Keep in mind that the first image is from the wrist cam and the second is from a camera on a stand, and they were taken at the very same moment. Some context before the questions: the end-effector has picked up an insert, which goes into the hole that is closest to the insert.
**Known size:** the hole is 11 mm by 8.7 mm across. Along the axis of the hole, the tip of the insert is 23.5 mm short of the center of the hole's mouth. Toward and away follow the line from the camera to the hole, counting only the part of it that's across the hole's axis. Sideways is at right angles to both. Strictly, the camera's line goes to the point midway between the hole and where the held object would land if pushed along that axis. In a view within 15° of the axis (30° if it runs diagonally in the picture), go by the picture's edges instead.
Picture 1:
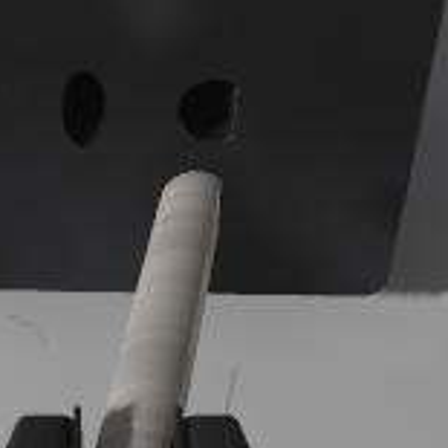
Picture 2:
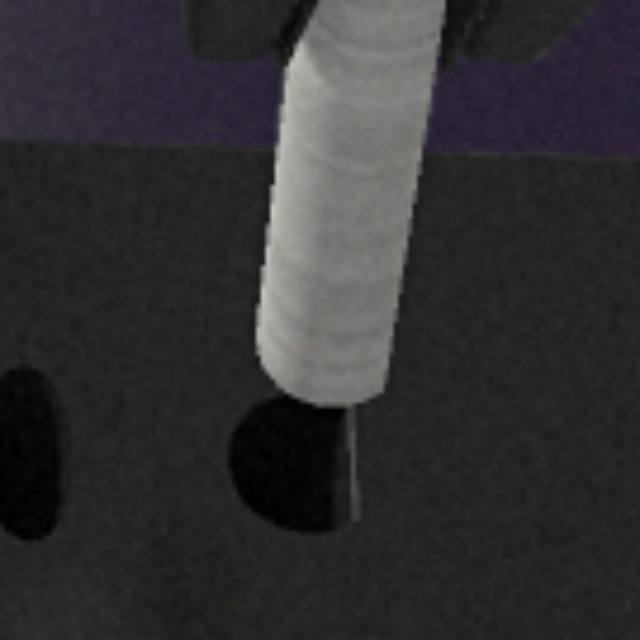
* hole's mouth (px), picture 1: (213,112)
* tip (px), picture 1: (198,202)
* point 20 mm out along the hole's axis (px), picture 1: (222,183)
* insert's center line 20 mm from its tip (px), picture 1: (180,287)
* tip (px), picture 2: (334,338)
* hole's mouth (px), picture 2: (306,460)
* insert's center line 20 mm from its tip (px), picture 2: (353,206)
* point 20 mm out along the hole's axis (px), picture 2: (371,346)
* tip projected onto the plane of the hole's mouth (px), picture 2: (259,473)
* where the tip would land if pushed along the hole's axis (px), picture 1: (191,117)

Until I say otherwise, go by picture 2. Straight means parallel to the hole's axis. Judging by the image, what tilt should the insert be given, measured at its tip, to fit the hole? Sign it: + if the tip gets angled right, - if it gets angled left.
-9°

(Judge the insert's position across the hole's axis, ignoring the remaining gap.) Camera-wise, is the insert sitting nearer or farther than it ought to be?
nearer

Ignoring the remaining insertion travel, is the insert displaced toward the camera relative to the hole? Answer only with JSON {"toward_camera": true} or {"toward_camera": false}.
{"toward_camera": true}

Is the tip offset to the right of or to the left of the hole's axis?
left

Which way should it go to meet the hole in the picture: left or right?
Right
